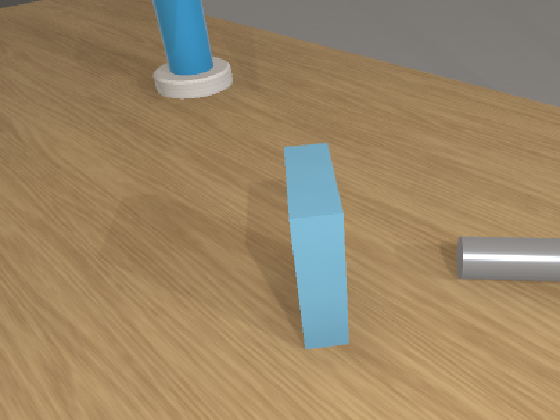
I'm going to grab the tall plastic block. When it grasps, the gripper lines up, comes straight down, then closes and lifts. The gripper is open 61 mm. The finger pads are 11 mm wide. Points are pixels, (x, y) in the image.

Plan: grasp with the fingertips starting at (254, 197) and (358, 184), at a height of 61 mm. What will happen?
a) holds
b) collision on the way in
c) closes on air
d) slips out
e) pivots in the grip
a
